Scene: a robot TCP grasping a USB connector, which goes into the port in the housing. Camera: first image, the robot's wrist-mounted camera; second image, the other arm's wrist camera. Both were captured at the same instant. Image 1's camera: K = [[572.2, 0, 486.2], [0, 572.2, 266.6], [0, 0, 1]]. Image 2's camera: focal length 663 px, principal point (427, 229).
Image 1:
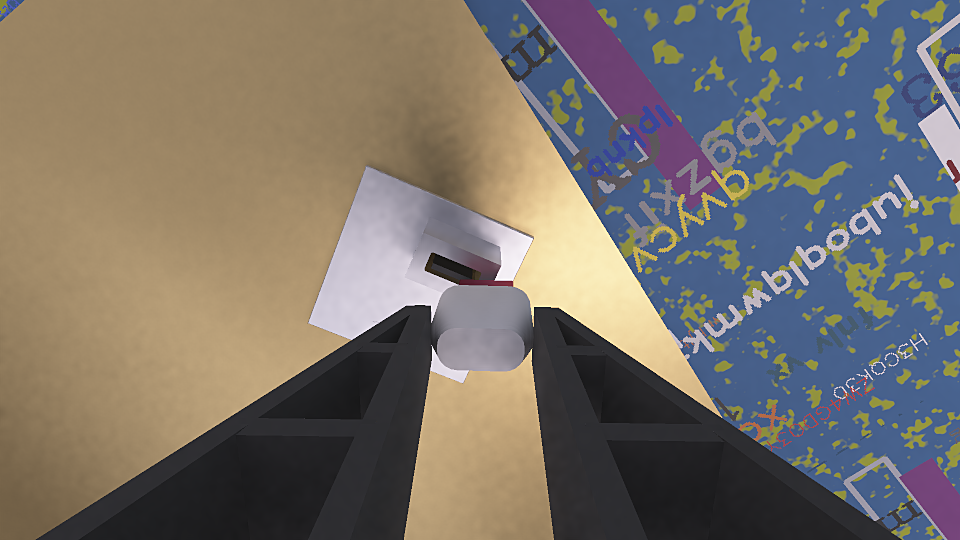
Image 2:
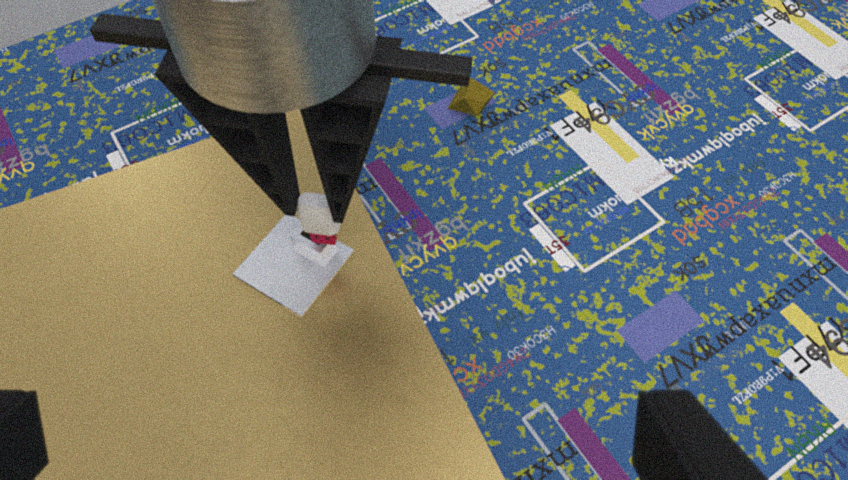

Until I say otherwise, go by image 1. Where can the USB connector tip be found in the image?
(486, 289)

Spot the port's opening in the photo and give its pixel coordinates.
(452, 271)

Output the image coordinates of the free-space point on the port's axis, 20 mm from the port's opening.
(446, 305)

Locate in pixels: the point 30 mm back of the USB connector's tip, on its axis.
(481, 343)

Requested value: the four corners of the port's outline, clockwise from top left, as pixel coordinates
(431, 251), (482, 272), (473, 290), (423, 270)

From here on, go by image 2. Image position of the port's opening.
(312, 236)

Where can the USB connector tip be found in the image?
(324, 240)

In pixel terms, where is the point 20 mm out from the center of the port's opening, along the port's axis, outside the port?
(305, 214)

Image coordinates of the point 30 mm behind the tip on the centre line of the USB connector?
(315, 203)

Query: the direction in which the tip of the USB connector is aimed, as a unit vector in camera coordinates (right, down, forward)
[0.02, 0.58, 0.81]

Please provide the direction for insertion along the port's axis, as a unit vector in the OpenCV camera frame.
[0.00, 0.54, 0.84]

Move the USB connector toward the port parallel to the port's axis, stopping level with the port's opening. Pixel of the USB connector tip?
(325, 243)

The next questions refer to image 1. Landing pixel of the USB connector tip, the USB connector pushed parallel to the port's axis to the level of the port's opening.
(486, 284)

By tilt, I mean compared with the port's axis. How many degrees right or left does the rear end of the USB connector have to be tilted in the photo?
2° right.

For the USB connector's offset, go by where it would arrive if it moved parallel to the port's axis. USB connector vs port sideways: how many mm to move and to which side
8 mm, left

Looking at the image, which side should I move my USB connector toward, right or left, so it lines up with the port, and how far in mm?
Left, 8 mm

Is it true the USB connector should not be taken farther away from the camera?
Yes

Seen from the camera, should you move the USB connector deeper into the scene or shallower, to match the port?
Shallower

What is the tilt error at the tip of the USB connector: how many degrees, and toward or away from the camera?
3° away from the camera

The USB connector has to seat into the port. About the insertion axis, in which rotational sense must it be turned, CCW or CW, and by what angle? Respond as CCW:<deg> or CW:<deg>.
CW:23

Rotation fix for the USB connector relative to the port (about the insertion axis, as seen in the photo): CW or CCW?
CW

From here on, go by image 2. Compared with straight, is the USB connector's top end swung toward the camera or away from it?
The top end is swung away from the camera.

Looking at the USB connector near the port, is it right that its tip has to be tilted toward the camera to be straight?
No
